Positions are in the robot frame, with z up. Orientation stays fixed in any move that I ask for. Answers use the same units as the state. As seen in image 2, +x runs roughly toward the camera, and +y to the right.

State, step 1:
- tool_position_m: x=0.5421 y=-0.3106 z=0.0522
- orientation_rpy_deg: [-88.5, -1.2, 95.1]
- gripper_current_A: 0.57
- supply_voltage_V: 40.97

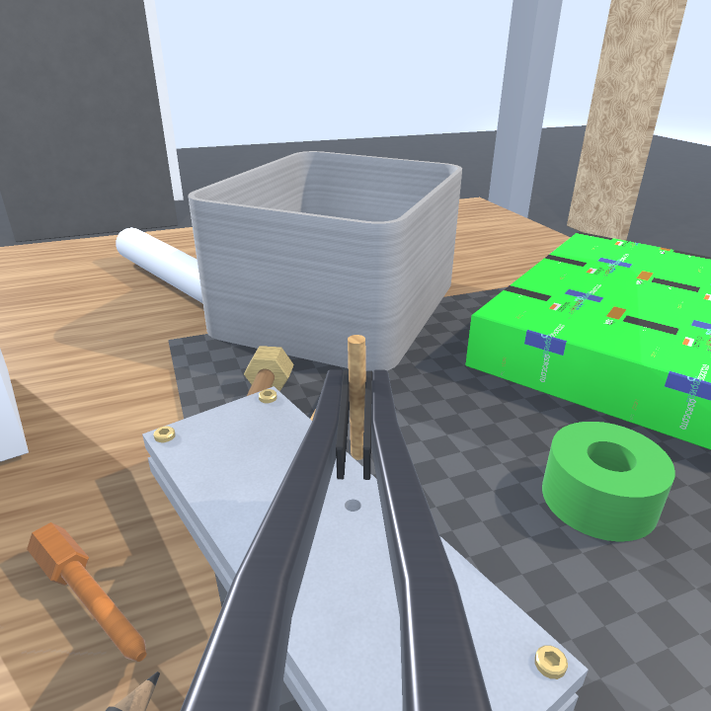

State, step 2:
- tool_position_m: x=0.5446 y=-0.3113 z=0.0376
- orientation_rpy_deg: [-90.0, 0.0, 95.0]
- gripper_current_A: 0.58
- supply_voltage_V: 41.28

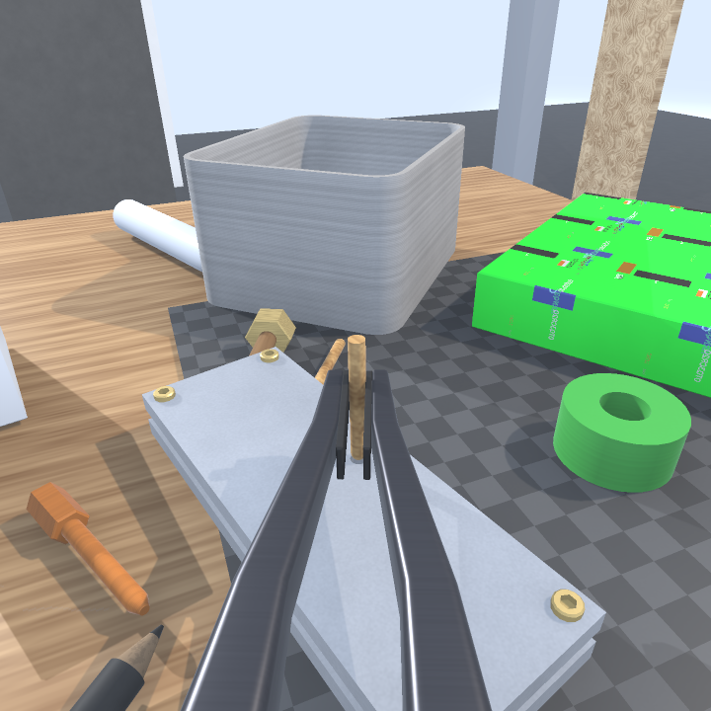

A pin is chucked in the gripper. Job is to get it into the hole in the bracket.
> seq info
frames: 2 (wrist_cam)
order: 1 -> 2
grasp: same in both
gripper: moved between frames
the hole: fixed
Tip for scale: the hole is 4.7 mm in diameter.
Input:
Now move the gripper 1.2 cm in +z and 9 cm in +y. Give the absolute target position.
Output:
x=0.5446 y=-0.2213 z=0.0496

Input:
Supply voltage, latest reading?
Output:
41.28 V

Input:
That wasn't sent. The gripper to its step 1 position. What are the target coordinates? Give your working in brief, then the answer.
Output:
Now at x=0.5446 y=-0.3113 z=0.0376
Move by x=-0.0025 y=0.0007 z=0.0146
x: 0.5446 - 0.0025 = 0.5421
y: -0.3113 + 0.0007 = -0.3106
z: 0.0376 + 0.0146 = 0.0522
=> x=0.5421 y=-0.3106 z=0.0522

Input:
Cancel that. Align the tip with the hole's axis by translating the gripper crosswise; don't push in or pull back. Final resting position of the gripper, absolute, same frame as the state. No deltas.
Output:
x=0.5446 y=-0.3113 z=0.0376
